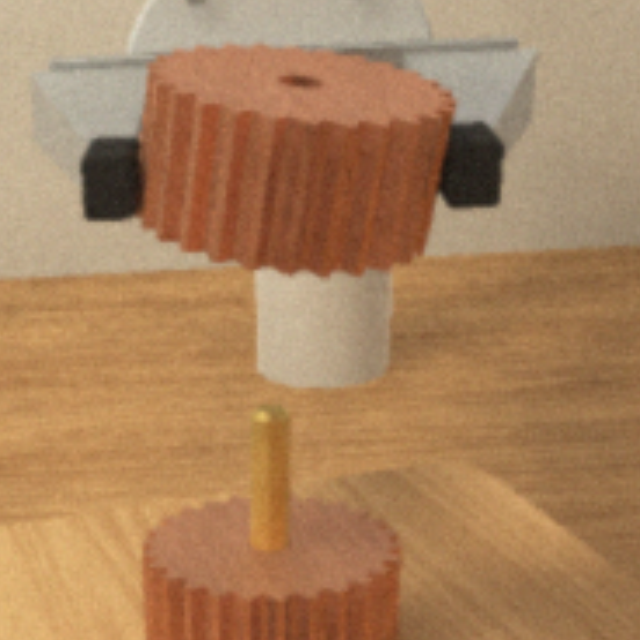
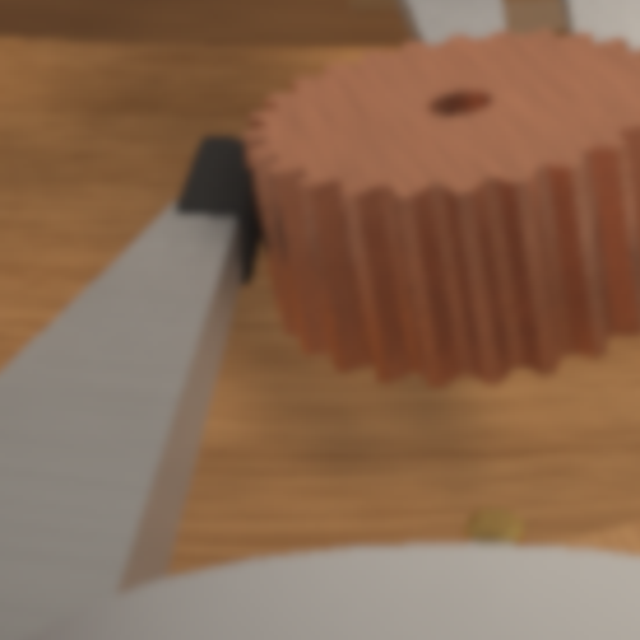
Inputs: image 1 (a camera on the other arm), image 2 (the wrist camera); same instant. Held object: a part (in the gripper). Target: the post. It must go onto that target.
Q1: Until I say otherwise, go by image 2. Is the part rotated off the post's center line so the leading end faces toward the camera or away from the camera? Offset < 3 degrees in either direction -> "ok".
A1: Toward
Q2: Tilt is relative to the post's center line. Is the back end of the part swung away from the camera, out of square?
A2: Yes
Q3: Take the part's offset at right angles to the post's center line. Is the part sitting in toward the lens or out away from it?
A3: out
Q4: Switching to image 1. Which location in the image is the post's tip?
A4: (270, 408)
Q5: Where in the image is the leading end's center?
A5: (279, 223)
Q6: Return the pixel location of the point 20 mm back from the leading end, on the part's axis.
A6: (298, 99)
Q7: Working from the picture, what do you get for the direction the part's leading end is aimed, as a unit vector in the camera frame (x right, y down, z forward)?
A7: [-0.08, 0.83, 0.56]
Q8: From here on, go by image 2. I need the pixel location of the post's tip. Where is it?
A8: (494, 520)
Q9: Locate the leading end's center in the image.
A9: (486, 278)
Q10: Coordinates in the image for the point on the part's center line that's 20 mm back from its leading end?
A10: (463, 125)
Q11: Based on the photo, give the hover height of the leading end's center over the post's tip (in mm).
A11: 34.3 mm
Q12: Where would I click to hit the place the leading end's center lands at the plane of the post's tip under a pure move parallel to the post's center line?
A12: (483, 489)
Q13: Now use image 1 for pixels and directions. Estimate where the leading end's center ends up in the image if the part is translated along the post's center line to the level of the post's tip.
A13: (278, 419)
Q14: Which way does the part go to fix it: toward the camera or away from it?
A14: Away from the camera, 6.0 mm.
